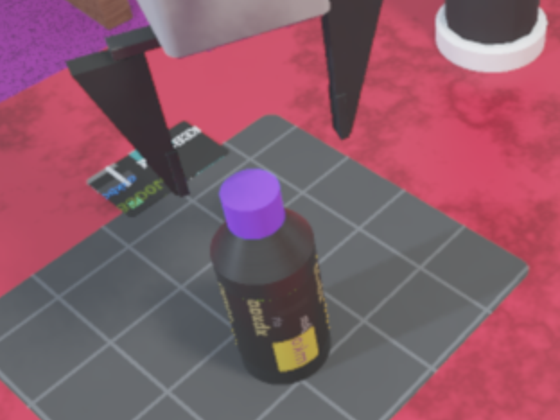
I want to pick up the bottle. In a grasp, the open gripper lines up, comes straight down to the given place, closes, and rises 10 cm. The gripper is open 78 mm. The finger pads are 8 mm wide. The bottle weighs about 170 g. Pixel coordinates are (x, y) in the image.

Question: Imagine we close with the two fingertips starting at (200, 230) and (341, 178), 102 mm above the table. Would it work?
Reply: No
